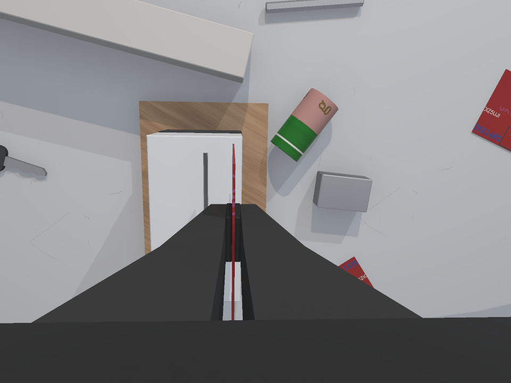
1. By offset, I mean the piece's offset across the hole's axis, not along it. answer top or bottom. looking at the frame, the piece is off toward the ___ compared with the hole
top

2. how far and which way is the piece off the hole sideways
16.2 mm right

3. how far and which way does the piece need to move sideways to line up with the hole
16.2 mm left
